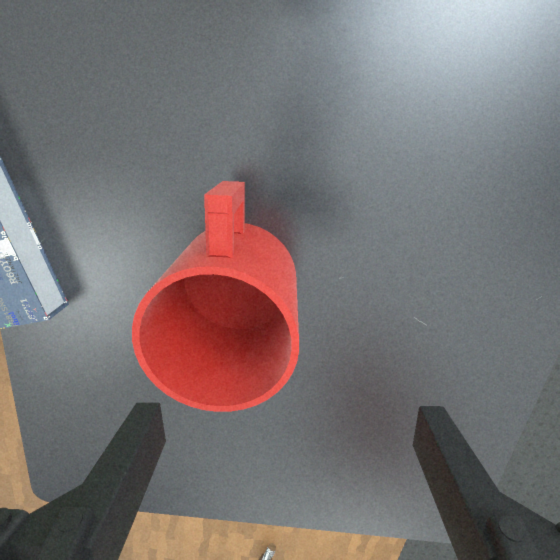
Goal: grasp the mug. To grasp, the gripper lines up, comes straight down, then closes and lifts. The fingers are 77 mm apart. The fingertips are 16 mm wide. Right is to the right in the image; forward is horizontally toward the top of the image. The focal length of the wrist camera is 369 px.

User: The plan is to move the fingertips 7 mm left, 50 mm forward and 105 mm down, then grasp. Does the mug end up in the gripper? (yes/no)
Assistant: yes

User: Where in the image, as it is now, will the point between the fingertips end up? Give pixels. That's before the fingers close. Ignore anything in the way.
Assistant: (275, 200)

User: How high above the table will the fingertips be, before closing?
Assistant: 34 mm
